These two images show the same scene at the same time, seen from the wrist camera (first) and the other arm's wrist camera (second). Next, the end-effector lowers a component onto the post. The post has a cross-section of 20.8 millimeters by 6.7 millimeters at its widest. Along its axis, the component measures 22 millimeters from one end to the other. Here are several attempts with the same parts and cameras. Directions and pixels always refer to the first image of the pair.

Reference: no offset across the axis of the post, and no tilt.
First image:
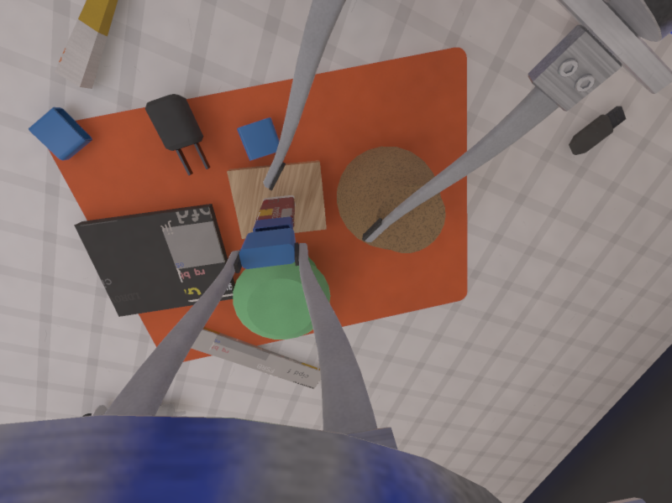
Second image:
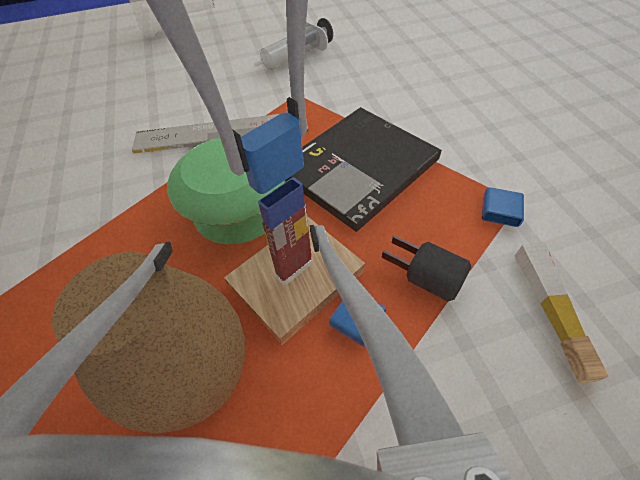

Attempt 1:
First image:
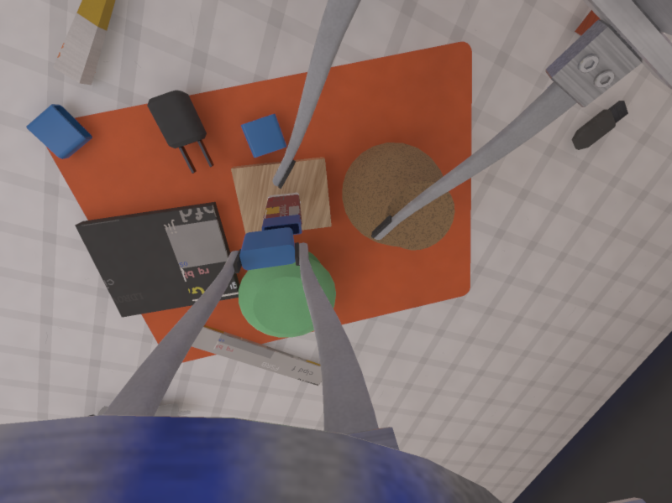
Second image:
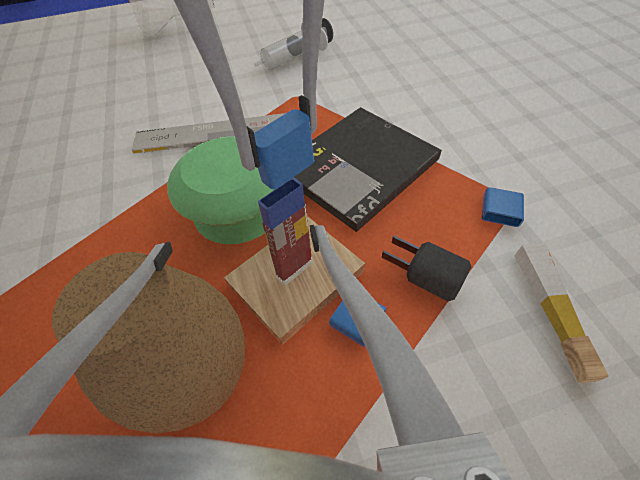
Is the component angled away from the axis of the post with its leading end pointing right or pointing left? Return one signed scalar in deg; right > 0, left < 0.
-2
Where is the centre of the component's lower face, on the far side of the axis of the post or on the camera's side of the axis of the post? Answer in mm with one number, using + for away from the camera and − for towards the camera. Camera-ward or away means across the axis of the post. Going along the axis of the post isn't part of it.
1.9
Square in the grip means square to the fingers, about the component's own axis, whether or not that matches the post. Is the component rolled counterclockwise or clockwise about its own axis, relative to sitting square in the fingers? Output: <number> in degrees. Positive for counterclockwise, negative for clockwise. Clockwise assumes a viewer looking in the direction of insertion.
0
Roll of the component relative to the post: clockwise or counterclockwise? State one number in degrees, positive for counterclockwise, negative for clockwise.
0
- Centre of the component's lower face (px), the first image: [269, 238]
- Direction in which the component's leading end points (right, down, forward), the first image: [-0.17, -0.42, 0.89]

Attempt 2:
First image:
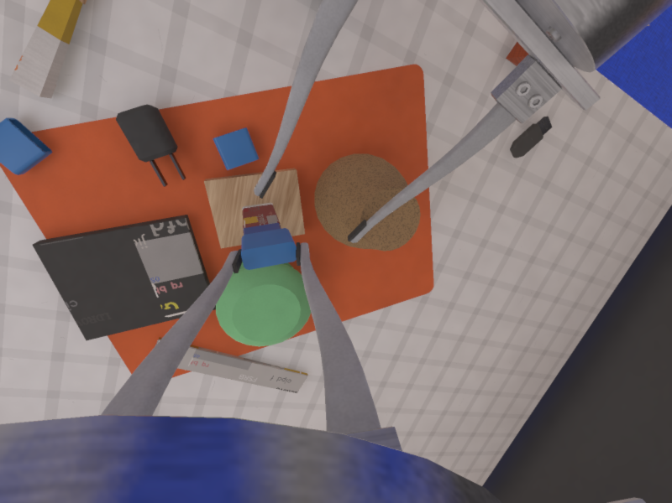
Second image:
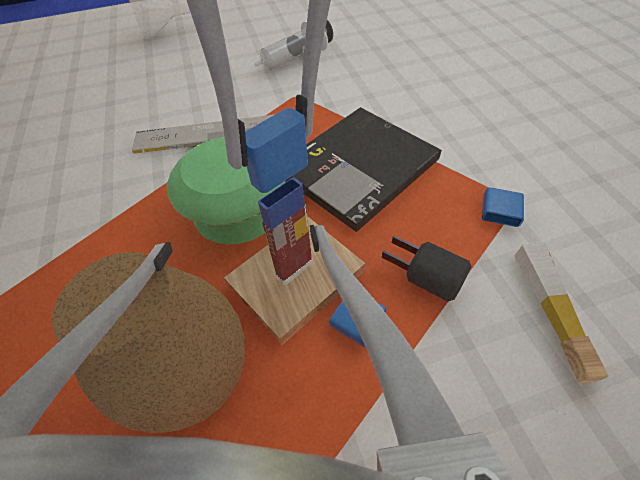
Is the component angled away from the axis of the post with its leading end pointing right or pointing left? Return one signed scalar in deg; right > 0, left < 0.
0
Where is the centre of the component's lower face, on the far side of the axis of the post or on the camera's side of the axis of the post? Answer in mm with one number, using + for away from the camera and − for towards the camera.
-4.2
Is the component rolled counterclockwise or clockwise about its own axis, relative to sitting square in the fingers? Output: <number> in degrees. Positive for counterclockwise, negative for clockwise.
0
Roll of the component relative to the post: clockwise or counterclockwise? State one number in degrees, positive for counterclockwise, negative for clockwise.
0
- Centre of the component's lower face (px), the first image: [266, 240]
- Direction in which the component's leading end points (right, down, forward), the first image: [-0.27, -0.35, 0.90]

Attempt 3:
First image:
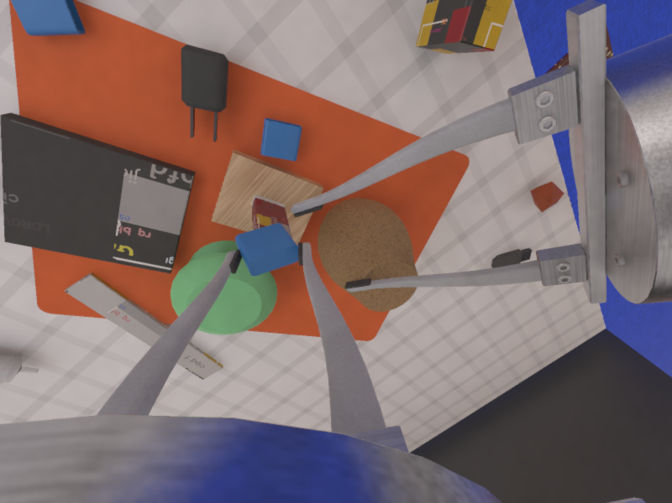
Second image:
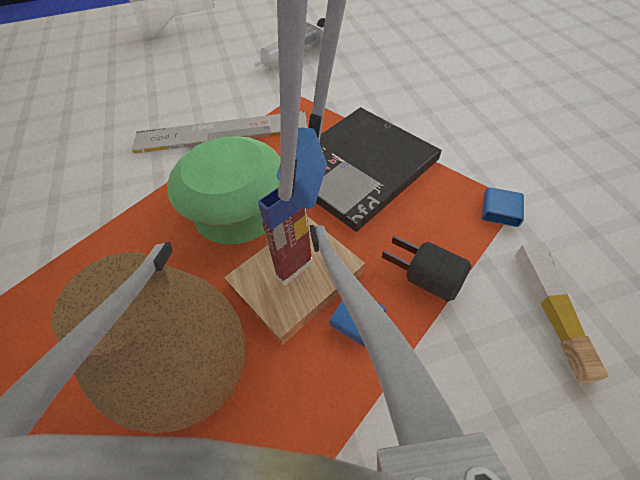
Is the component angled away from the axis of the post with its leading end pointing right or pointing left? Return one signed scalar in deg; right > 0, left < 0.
-16
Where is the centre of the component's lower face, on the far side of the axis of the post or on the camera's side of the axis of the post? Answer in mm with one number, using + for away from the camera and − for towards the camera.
-11.7
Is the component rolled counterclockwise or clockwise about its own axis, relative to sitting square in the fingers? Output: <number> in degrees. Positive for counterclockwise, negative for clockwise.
-2
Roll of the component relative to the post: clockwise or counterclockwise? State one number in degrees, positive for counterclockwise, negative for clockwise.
29
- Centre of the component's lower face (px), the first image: [260, 236]
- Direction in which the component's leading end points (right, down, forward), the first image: [-0.48, -0.54, 0.69]

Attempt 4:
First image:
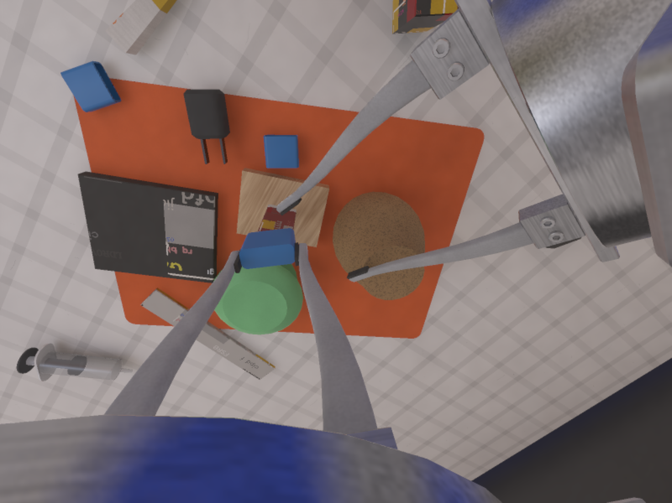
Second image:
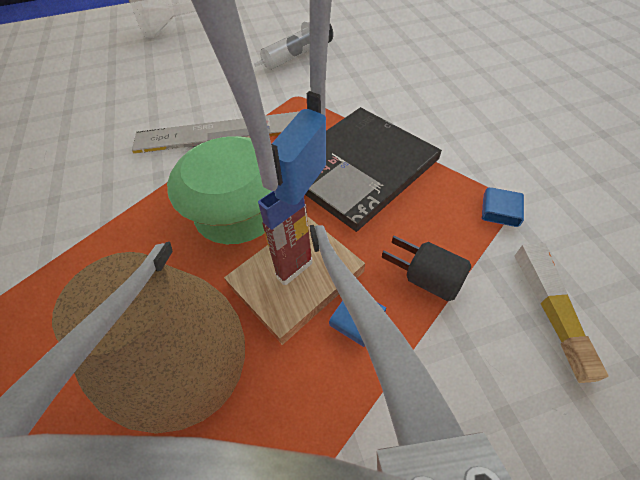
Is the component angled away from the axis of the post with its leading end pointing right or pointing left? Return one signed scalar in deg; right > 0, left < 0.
-2
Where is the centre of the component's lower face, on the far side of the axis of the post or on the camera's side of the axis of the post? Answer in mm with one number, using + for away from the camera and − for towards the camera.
-16.3
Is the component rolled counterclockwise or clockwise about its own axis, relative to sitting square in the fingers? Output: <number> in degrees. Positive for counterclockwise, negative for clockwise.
0
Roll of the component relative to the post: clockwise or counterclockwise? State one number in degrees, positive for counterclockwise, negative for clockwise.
17
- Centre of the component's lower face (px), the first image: [271, 239]
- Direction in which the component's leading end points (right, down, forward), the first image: [-0.11, -0.40, 0.91]

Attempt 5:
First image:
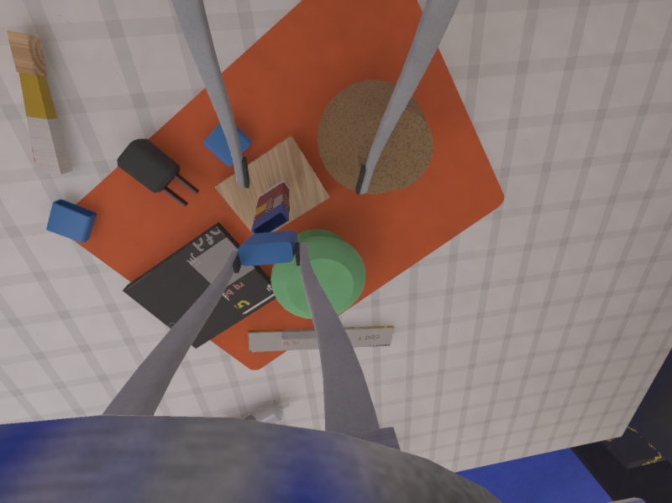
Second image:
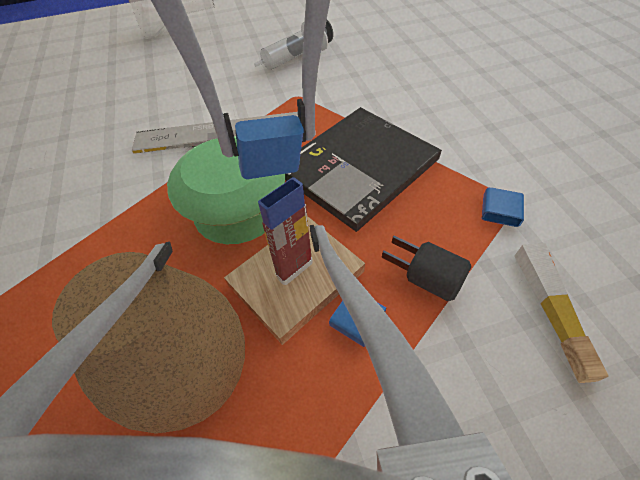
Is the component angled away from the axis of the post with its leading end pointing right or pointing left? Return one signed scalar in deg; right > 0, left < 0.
9
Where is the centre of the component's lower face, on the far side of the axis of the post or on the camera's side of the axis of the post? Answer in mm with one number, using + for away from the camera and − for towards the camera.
3.4
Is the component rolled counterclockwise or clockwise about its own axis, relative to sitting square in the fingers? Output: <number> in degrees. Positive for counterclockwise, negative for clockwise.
0
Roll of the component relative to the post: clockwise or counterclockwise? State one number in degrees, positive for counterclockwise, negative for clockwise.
-26
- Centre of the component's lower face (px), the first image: [274, 241]
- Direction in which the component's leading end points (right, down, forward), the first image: [-0.01, -0.30, 0.96]
